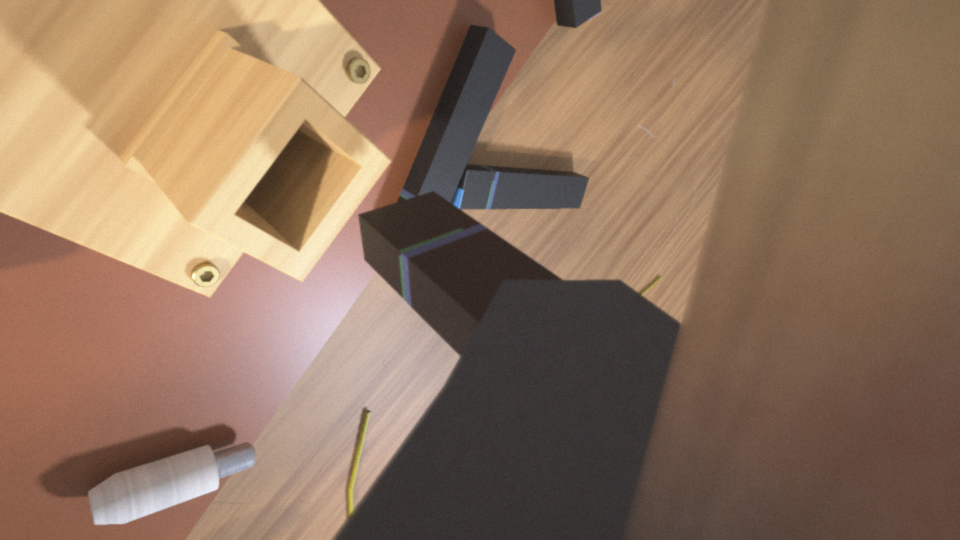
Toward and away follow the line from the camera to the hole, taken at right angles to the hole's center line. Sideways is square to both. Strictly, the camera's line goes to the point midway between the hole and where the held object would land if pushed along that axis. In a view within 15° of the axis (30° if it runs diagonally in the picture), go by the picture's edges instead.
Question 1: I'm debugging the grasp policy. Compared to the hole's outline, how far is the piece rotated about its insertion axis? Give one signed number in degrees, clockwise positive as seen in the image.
39.7°
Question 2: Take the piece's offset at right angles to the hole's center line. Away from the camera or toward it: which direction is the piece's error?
Away from the camera.
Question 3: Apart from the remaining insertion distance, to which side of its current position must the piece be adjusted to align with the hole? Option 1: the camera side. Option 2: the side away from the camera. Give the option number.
1
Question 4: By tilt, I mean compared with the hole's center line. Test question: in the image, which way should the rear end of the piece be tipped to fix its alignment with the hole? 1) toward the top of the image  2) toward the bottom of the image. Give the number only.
1
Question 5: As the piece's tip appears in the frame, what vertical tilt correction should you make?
Tip tilted down
